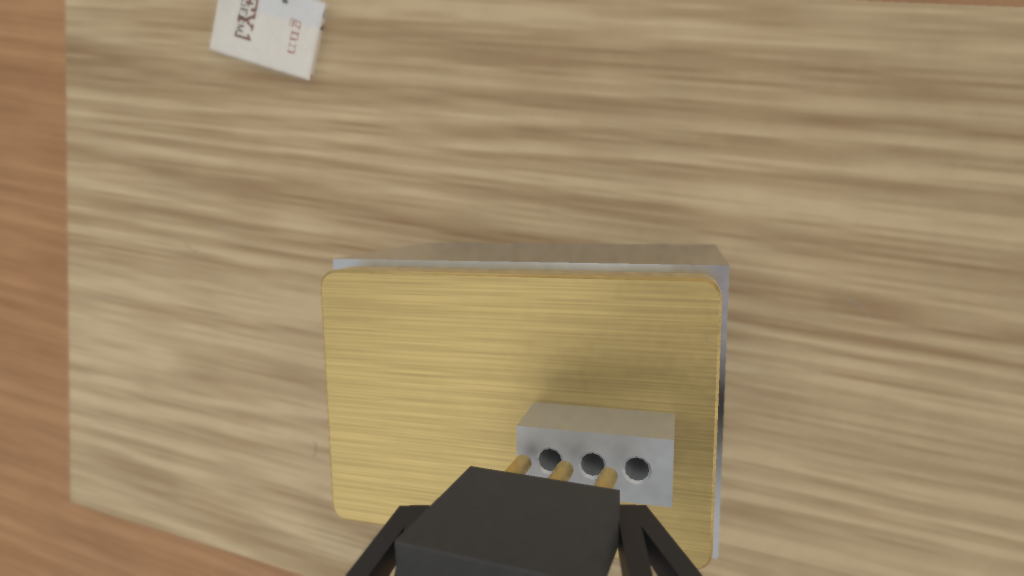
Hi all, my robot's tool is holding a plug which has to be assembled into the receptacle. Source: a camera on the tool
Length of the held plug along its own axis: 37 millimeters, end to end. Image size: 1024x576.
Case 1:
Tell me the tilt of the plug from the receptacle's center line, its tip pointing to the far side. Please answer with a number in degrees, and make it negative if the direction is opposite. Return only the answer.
-3

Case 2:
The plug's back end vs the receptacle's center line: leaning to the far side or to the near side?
Far side

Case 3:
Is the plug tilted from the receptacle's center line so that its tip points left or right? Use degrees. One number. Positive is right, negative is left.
5

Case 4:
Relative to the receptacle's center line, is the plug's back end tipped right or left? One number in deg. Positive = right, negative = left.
-5

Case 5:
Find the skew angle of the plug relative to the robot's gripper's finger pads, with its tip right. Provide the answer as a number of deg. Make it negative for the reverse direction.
20

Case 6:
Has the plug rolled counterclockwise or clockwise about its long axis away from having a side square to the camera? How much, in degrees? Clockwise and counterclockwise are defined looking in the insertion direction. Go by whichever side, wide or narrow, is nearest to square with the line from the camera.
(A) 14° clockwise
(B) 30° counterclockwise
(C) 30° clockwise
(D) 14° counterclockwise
B
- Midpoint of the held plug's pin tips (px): (565,468)
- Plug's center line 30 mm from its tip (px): (503,561)
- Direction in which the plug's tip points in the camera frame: [0.36, -0.15, 0.92]
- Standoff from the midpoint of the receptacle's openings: 3.0 mm
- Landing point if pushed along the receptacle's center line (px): (568,462)
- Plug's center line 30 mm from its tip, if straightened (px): (523,562)
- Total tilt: 6°
